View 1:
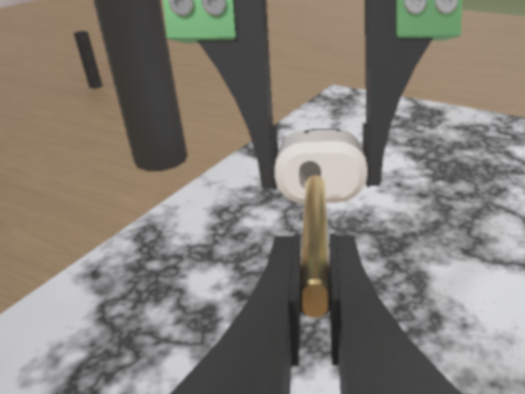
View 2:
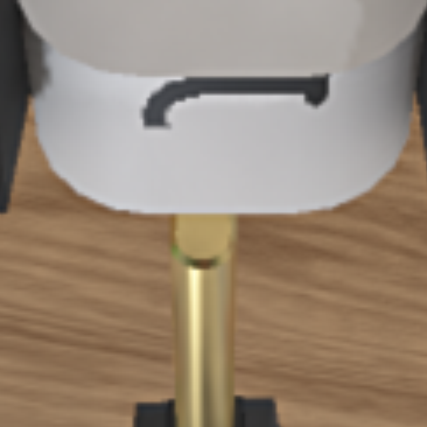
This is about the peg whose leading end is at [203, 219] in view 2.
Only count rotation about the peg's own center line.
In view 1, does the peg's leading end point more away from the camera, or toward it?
Away
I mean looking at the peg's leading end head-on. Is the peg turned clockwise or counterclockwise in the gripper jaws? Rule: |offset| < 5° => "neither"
neither
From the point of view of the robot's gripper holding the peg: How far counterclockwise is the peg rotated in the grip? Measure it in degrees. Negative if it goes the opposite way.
0.6
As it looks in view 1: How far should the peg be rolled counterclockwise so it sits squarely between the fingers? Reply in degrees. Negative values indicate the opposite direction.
-0.6
